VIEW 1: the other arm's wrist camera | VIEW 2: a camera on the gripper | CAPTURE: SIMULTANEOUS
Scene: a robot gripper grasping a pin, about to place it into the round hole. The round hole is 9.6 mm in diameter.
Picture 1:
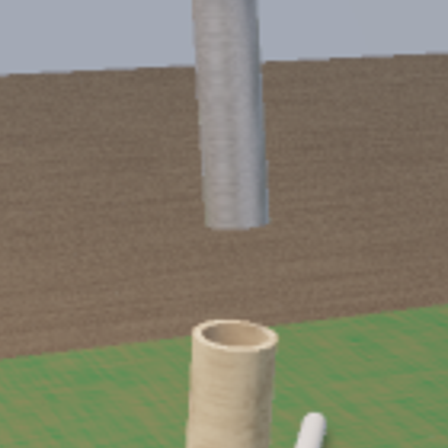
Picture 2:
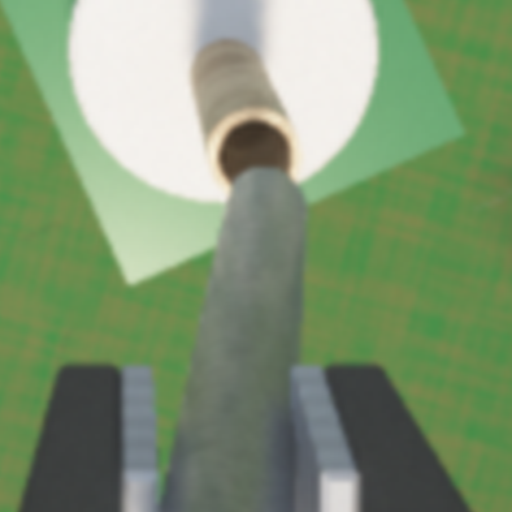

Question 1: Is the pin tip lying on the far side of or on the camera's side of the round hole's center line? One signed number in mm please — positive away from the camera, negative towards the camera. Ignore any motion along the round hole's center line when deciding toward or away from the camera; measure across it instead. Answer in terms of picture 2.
0.1
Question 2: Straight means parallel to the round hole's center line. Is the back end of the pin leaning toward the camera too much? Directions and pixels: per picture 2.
Yes
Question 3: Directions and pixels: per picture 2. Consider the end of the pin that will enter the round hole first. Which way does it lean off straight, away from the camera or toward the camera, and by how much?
Away from the camera, 3°
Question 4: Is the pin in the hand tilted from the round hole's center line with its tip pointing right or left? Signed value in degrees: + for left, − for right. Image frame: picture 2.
-9
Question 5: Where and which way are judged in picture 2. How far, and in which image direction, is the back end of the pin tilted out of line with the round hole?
9° to the left
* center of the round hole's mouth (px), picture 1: [234, 335]
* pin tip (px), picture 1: [237, 223]
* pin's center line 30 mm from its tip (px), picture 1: [224, 10]
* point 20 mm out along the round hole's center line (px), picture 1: [243, 201]
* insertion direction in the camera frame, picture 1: [-0.02, 0.97, 0.25]
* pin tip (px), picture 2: [266, 206]
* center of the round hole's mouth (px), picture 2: [255, 156]
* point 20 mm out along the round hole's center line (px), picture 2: [275, 215]
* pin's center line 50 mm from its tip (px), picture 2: [235, 447]
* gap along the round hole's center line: 16.7 mm
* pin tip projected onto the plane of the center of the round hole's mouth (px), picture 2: [250, 158]
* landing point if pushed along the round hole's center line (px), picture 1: [230, 334]
